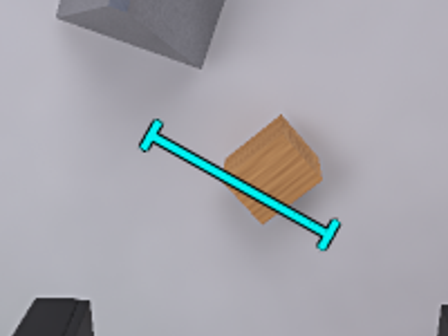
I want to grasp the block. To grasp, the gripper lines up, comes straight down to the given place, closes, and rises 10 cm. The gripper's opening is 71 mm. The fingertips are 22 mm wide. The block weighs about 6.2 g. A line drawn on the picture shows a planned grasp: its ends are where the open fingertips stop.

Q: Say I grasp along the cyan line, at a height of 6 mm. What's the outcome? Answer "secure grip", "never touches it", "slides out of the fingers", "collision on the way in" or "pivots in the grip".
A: secure grip
